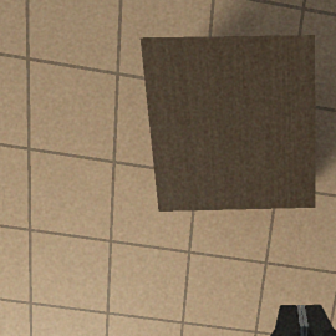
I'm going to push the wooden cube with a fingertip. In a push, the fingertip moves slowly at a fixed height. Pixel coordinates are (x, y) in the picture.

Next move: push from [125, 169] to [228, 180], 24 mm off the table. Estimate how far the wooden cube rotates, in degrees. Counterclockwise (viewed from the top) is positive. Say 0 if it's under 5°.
34
